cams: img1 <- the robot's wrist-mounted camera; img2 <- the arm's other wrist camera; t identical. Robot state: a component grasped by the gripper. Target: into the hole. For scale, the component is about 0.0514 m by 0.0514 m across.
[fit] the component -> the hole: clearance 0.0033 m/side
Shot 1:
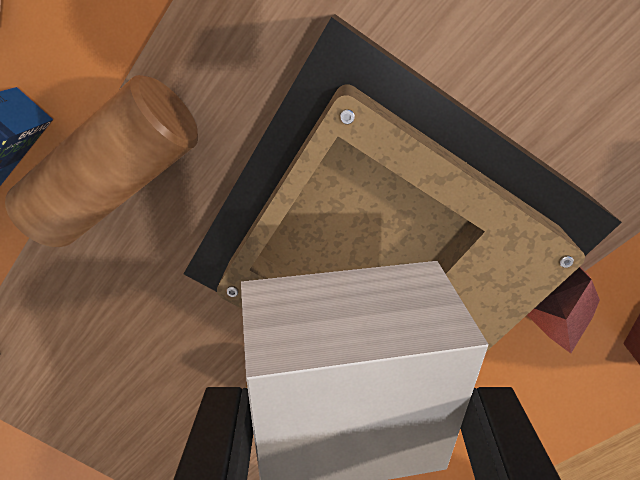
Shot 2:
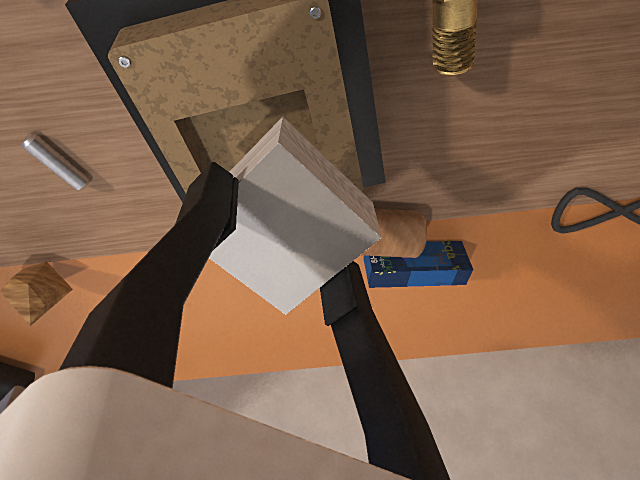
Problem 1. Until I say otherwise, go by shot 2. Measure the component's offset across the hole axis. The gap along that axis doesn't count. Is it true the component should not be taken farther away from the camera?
No
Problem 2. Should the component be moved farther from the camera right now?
Yes
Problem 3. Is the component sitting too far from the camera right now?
No
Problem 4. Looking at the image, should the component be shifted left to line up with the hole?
Yes
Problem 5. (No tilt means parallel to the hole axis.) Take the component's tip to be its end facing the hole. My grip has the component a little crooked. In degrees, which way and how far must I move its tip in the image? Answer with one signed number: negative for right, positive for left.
5°
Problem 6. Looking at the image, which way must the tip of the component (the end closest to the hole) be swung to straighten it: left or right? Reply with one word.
left
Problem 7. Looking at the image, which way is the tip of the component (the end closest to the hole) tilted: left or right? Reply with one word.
right
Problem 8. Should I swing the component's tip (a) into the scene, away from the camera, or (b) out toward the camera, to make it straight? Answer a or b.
b
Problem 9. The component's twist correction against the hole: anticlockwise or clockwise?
The twist correction is clockwise.
